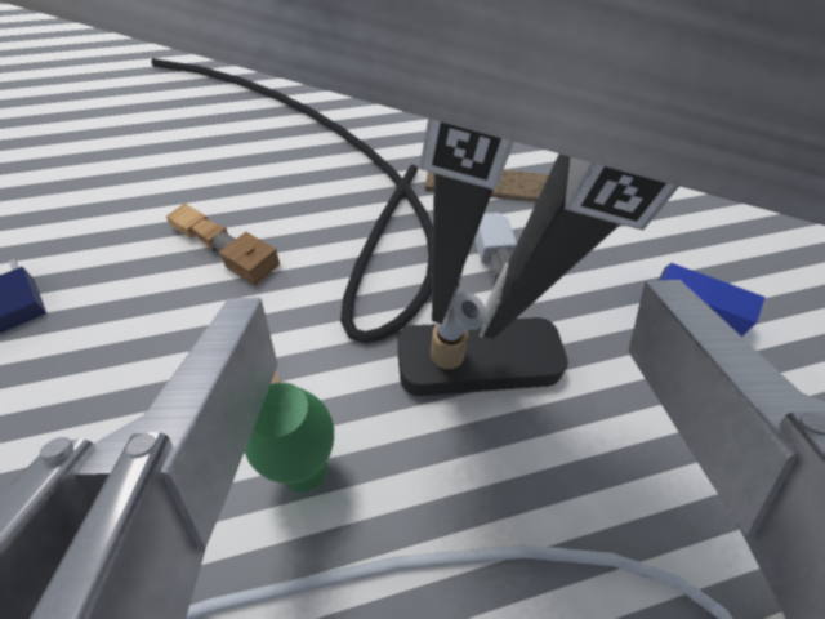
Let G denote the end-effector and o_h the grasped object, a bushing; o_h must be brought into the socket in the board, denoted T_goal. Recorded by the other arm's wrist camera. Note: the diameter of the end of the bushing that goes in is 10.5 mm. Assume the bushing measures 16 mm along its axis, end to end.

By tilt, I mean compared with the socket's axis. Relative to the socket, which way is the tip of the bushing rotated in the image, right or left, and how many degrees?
Left, 24 degrees
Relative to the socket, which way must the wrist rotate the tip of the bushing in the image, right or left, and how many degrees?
Right, 24 degrees
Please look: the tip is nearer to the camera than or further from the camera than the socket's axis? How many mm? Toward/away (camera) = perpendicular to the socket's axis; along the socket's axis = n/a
1 mm nearer
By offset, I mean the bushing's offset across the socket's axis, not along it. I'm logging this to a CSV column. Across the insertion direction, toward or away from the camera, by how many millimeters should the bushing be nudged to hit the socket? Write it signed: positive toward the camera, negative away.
-1
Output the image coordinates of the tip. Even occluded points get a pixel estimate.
[448, 327]
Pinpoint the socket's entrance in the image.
[450, 333]
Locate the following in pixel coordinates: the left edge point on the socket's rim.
[436, 331]
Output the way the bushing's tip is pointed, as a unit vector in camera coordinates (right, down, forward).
[-0.42, 0.44, 0.79]
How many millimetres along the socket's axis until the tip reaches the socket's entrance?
5 mm
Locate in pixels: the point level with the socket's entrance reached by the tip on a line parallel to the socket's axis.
[447, 335]
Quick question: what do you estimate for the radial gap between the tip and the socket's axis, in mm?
2
